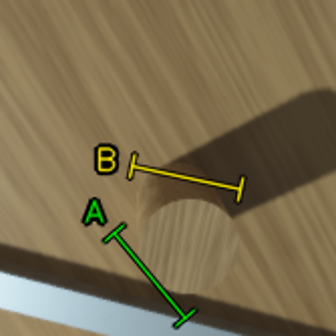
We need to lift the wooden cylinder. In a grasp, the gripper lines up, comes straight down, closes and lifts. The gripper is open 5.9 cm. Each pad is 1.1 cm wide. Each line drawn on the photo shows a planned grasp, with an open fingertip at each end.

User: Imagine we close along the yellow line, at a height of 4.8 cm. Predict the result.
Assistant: A finger catches its edge, and pushes it aside.
